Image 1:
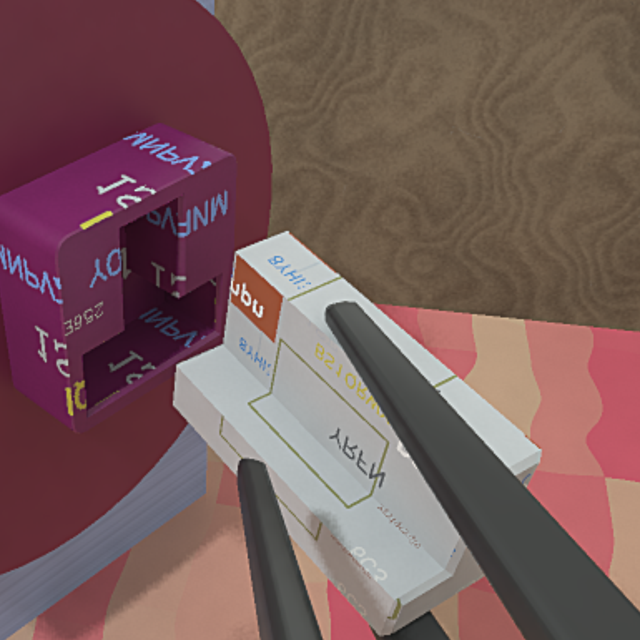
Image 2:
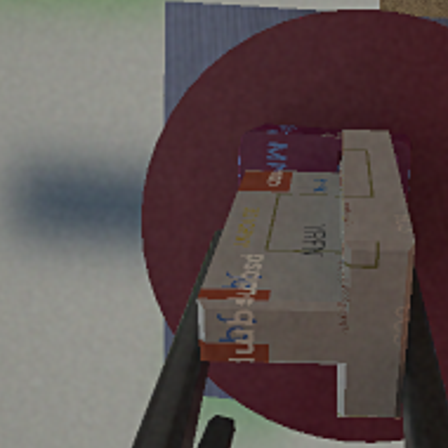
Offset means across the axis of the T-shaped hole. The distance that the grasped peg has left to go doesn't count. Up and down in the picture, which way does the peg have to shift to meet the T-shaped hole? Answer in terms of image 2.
Down

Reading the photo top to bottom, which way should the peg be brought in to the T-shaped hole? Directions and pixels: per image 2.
Toward the bottom

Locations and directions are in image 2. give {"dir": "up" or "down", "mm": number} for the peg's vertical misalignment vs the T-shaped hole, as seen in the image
{"dir": "up", "mm": 11.1}

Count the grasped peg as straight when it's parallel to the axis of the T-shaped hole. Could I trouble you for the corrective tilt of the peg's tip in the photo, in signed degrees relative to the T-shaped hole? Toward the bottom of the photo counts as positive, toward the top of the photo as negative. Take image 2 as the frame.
+11°

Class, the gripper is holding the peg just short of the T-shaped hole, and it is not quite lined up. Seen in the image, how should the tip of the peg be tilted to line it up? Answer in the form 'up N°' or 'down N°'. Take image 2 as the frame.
down 11°

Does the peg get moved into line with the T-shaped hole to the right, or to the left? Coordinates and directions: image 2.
left

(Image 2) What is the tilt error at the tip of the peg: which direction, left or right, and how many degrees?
Left, 6°

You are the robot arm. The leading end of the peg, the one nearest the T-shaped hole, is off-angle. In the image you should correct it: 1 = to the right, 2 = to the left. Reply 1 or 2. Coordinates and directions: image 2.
1
